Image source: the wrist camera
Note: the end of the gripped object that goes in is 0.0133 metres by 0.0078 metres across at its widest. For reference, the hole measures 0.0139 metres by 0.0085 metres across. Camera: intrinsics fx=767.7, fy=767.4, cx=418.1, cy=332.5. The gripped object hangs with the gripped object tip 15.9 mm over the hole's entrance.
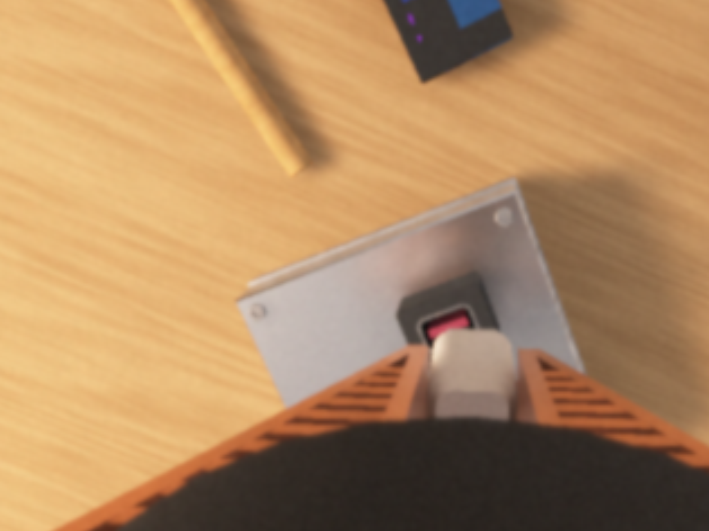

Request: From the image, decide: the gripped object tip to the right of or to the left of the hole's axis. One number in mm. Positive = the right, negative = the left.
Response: 6
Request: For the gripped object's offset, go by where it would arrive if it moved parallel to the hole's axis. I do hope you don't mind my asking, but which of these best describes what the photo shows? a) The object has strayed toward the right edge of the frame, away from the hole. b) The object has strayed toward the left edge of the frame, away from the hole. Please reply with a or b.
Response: a
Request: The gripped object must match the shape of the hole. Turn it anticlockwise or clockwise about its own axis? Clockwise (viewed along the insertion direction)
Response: Anticlockwise
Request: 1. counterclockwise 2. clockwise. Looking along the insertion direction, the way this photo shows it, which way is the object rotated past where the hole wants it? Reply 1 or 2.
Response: 2
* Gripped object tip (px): (472, 344)
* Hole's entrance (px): (448, 328)
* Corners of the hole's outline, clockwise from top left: (417, 323), (467, 305), (478, 334), (429, 351)
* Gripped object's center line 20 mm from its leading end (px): (472, 371)
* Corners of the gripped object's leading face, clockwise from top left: (445, 328), (500, 329), (499, 360), (444, 358)
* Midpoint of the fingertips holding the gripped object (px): (472, 386)
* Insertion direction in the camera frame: [0.07, -0.28, 0.96]
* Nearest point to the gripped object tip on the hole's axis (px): (446, 346)
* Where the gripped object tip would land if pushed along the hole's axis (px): (472, 326)
